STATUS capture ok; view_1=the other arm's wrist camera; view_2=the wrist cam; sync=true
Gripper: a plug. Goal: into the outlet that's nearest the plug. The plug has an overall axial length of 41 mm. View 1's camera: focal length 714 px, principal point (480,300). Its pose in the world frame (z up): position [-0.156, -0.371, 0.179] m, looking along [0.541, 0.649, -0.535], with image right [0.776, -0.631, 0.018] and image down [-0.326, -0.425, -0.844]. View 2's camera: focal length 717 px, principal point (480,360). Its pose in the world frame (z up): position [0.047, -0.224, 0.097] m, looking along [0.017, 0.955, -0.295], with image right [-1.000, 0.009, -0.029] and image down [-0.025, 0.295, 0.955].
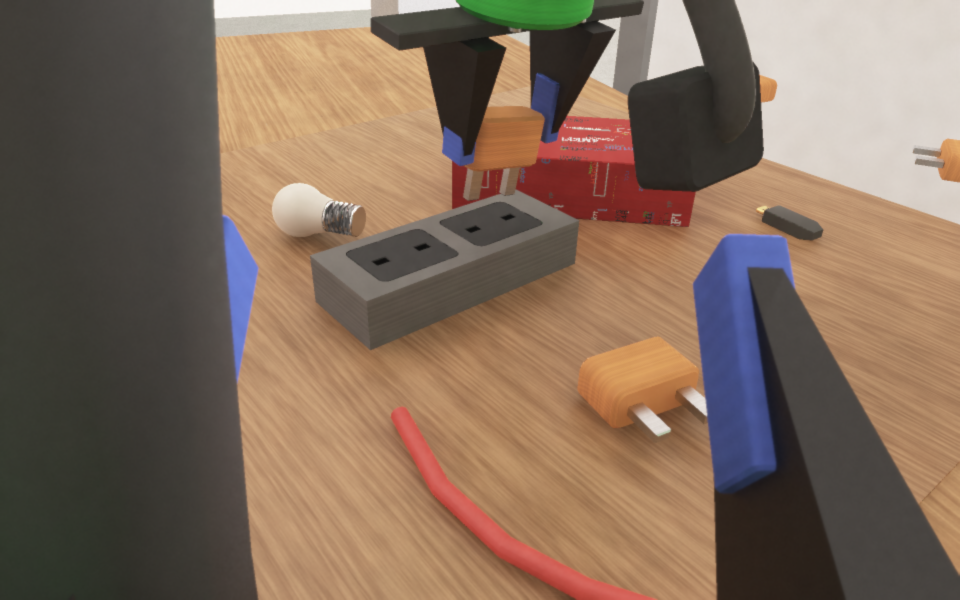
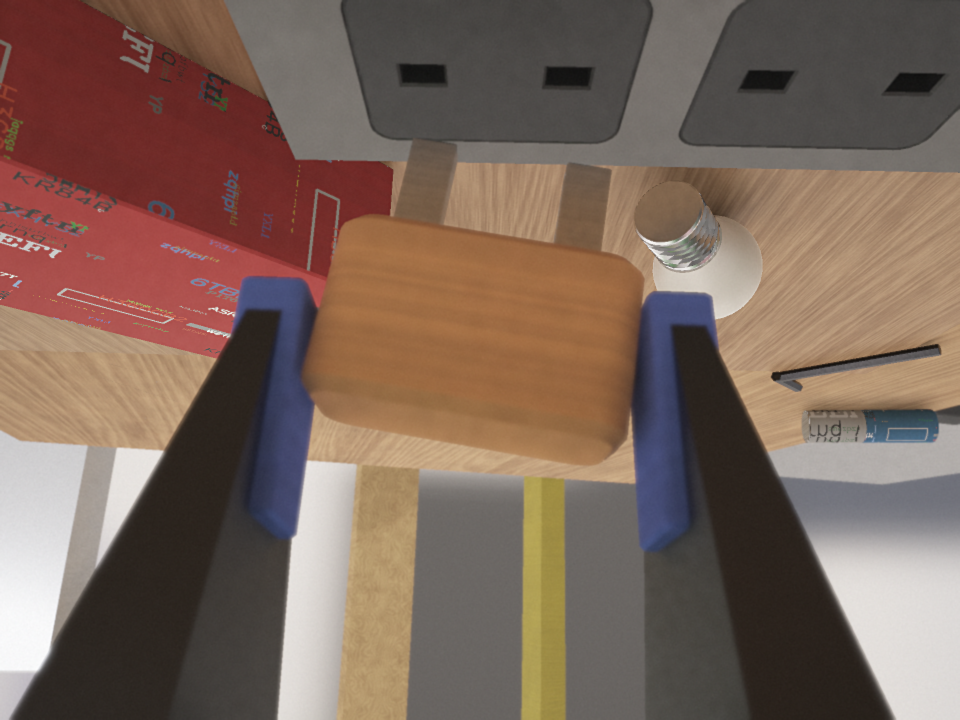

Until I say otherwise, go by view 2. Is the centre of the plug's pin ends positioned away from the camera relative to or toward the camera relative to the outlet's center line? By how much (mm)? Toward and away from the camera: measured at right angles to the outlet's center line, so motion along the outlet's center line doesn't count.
toward, 1 mm
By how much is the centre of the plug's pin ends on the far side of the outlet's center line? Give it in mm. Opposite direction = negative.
-1
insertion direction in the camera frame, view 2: [0.03, -0.96, 0.29]
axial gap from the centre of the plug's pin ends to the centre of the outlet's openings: 15 mm
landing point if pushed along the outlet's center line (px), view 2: (513,72)
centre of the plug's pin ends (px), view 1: (489,196)
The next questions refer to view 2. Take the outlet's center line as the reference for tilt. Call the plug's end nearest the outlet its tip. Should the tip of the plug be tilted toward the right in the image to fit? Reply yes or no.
no
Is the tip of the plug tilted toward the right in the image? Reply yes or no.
yes
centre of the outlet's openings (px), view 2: (495,77)
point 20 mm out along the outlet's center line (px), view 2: (492,194)
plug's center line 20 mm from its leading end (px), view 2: (488,283)
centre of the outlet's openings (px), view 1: (491,222)
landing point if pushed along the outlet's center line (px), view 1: (488,224)
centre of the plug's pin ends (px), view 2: (511,159)
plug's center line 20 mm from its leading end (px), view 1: (496,156)
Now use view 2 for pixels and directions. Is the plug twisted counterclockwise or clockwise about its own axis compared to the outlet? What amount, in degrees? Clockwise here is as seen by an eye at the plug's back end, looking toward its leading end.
clockwise, 1°
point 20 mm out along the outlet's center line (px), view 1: (492,184)
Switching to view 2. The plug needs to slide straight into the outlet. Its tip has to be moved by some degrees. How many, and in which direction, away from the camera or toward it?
3 degrees, toward the camera.
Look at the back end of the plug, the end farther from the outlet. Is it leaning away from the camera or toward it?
Toward it
